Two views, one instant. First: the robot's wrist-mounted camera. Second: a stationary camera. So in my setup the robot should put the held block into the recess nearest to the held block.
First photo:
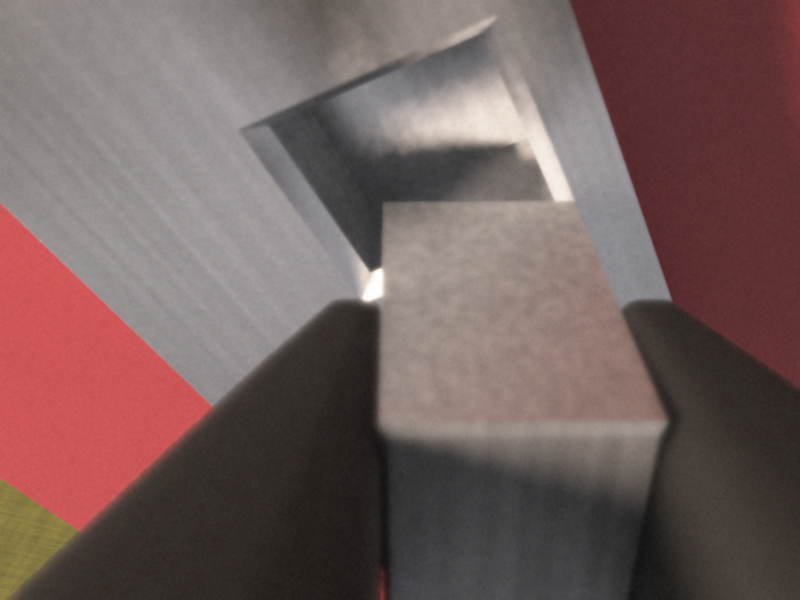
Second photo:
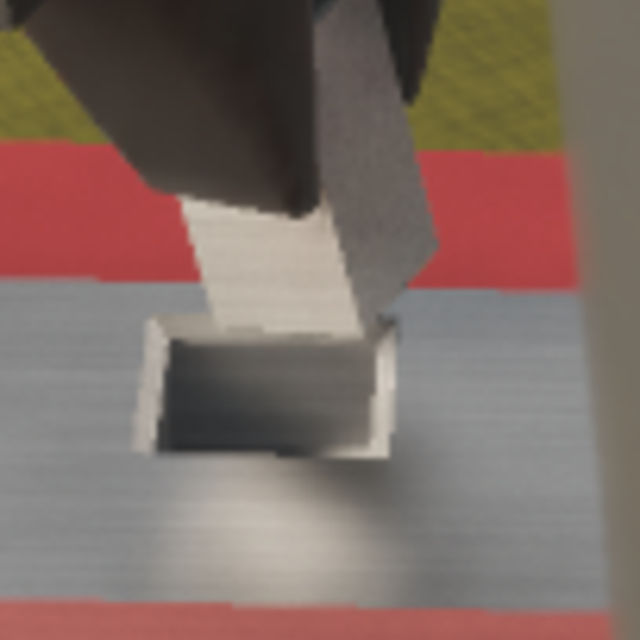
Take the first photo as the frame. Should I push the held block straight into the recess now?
No. Tilt the held block's tail end 14° away from the camera, pivoting on its leading end. Roll it 25° counterclockwise, as seen from its tail end. Shift the held block 4 mm left and 6 mm toward the camera. Then slide it straight in.
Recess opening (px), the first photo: (420, 178)
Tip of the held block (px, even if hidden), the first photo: (474, 280)
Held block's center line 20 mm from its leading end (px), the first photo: (496, 414)
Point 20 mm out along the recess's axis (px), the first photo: (435, 327)
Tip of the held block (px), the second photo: (330, 293)
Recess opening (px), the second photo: (267, 384)
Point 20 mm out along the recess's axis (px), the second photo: (263, 212)
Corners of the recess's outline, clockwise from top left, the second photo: (167, 323), (378, 328), (369, 447), (152, 442)
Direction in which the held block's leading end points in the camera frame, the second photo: [0.22, 0.75, 0.62]
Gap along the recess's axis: 10 mm
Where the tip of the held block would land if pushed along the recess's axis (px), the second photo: (331, 374)
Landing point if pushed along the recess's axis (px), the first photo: (464, 215)
